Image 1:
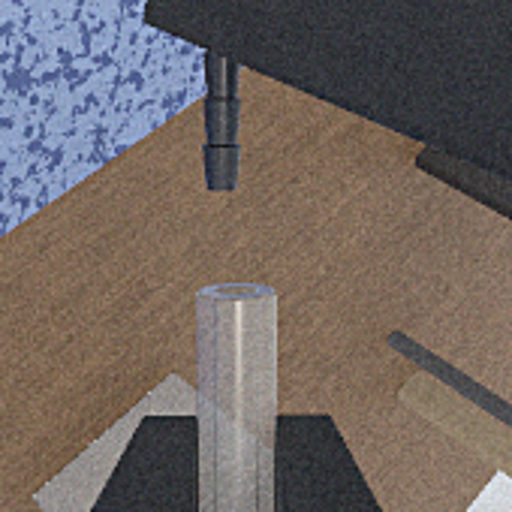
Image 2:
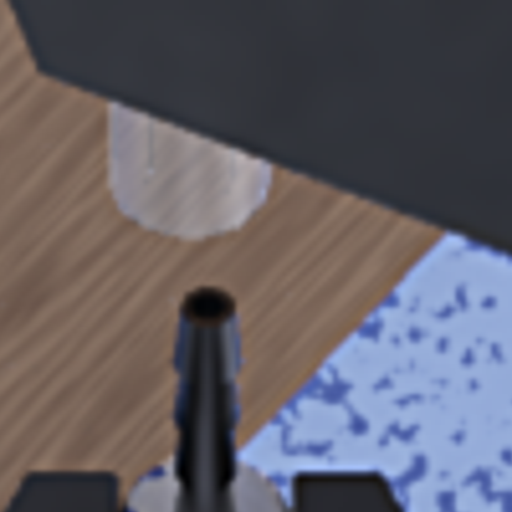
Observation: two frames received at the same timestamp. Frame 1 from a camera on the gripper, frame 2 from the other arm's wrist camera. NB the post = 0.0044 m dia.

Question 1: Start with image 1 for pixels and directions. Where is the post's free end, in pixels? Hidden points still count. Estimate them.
(221, 189)
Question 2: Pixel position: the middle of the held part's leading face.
(236, 290)
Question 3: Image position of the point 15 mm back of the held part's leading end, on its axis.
(236, 420)
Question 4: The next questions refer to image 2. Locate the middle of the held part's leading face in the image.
(189, 183)
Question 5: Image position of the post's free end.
(208, 307)
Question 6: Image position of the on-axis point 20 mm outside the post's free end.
(211, 56)
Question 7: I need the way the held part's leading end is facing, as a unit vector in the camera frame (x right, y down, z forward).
[-0.07, 0.79, 0.61]
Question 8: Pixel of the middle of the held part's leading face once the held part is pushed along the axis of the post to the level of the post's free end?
(188, 323)
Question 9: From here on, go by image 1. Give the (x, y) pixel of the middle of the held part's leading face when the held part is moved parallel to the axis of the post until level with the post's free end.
(237, 188)
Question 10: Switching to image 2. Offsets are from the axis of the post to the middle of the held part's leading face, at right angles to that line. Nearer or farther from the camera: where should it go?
farther
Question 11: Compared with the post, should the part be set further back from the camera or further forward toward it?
Further back
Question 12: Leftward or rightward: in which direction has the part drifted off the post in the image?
Leftward
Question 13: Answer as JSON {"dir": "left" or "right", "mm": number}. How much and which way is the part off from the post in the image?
{"dir": "left", "mm": 1.2}
